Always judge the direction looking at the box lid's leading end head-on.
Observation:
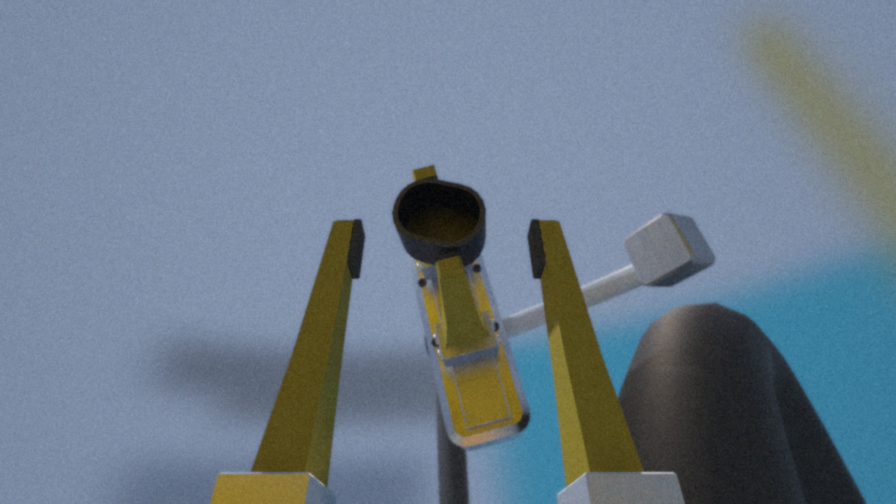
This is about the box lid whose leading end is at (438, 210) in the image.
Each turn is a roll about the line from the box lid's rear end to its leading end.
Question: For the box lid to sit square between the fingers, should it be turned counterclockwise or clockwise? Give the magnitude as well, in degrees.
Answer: Counterclockwise, 30 deg
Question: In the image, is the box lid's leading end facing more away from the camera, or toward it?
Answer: Toward
